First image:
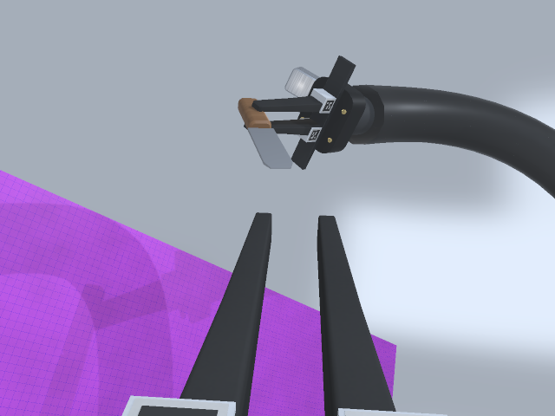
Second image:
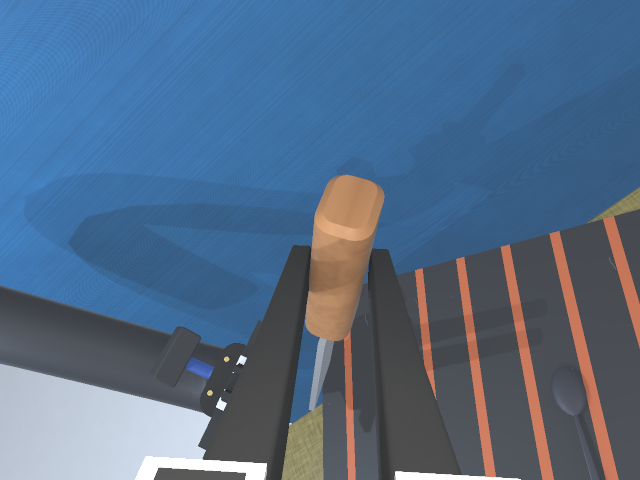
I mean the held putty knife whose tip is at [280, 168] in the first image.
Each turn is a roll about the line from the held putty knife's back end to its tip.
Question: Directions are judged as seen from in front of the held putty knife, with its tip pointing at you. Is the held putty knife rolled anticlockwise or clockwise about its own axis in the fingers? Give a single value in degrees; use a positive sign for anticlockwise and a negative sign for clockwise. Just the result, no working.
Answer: 14
